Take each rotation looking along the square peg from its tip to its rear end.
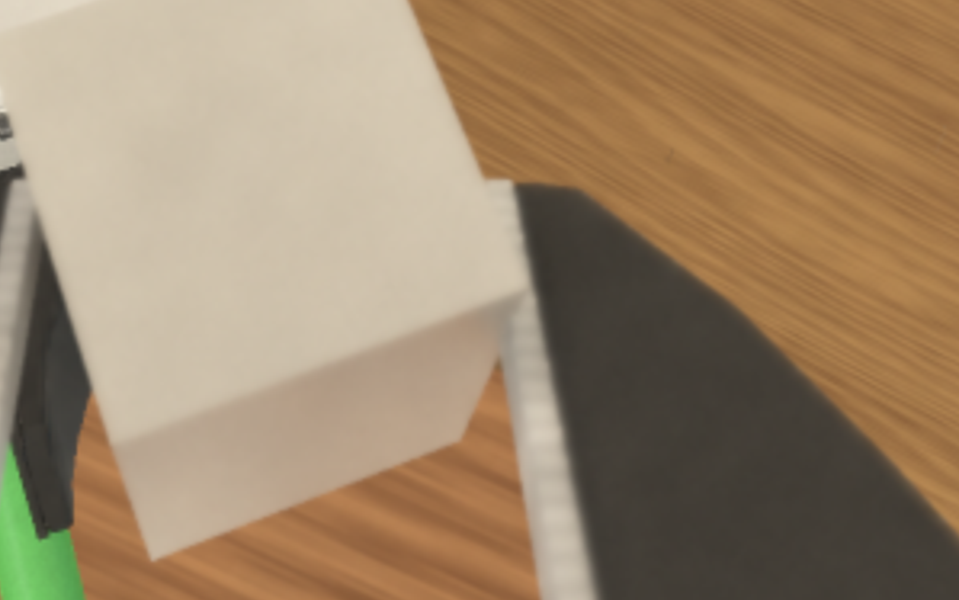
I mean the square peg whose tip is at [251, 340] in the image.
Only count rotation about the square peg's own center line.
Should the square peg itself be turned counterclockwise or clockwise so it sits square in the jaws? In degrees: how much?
20° counterclockwise

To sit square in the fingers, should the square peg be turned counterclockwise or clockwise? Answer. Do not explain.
counterclockwise
